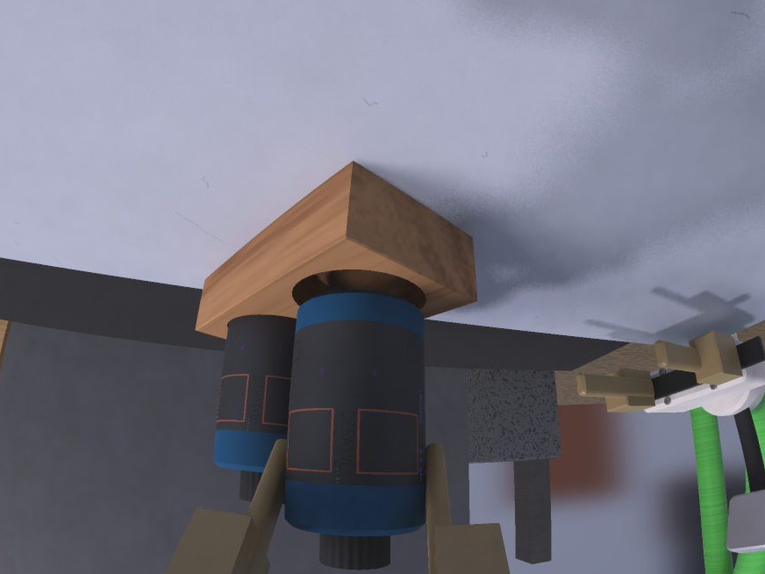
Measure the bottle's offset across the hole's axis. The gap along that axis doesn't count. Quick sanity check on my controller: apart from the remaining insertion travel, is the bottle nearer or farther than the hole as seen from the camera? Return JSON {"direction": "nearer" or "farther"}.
{"direction": "farther"}
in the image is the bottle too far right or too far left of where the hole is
too far right
